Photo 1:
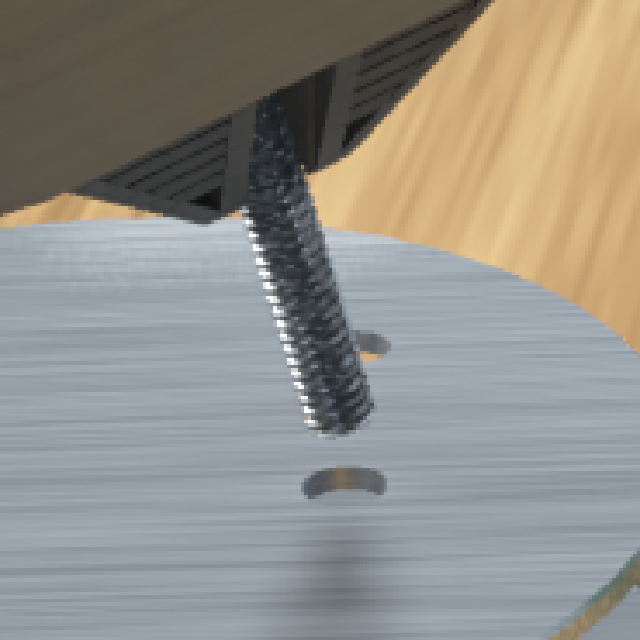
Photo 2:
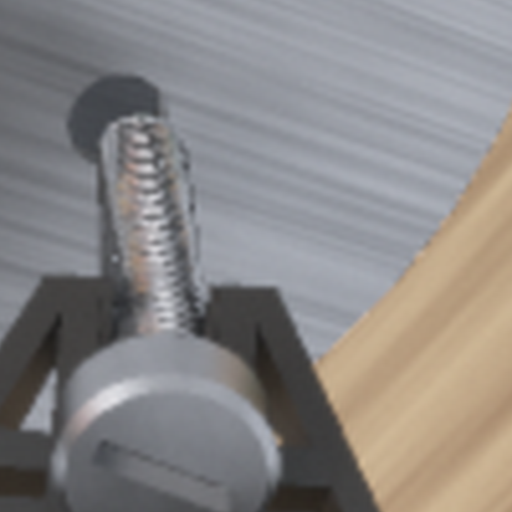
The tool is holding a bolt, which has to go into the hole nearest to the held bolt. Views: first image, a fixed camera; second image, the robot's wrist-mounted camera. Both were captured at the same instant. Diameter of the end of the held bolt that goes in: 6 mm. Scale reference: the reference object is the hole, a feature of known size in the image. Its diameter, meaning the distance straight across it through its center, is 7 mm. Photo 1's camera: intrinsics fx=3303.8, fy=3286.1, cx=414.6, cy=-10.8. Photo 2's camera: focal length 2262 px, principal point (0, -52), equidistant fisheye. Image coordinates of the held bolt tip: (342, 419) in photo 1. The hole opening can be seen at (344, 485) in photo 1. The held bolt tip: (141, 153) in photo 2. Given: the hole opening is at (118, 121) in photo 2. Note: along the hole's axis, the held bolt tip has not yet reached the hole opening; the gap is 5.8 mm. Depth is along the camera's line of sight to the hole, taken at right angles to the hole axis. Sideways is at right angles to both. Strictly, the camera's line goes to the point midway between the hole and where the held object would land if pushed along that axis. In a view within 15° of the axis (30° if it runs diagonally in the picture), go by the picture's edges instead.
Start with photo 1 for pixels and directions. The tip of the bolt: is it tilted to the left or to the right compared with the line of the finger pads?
Left
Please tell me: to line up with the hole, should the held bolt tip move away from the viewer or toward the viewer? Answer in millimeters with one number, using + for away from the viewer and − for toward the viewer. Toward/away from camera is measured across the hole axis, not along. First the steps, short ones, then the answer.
Photo 1: tip at (342, 419), hole at (344, 485)
Photo 2: tip at (141, 153), hole at (118, 121)
Let g be the gap along the axis, d the offset away from photo 1's camera, and s the offset to the right in photo 1
s ≈ 0.1 mm
In photo 1 it looks 5.3 mm out along the axis: 0.89 g + 0.46 d = 5.3
In photo 2 it looks 2.6 mm out along the axis: 0.48 g - 0.57 d + 0.67 s = 2.6
Solving: g = 5.7 mm, d = 0.4 mm
Final answer: -0.4
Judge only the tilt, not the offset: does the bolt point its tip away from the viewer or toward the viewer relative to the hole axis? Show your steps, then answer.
If it were straight, the bolt would be seen about 64° from end-on
It's seen about 61° from end-on
Its tail end leans 64 - 61 = 3° toward the viewer, so its tip points away from the viewer
Final answer: Away
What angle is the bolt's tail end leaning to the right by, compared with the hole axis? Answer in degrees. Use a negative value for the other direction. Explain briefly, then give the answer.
Tip at (342, 419)
20 mm back along its center line: (276, 204)
If it were straight, that would be at (329, 190)
The difference has a component of 53.8 px to the left
At about 12.79 px/mm, that's 53.8 / 12.79 = 4.2 mm
Its tail end leans asin(4.2 / 20) = 12° that way, so its tip points to the right
Final answer: -12
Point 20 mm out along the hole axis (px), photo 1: (332, 259)
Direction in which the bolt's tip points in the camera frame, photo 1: [0.25, 0.89, 0.37]
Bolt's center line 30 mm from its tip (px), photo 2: (159, 383)
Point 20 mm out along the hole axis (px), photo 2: (197, 258)
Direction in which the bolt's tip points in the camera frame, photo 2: [0.03, -0.33, 0.94]
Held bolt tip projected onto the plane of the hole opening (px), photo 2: (120, 116)
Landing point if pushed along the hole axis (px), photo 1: (345, 483)
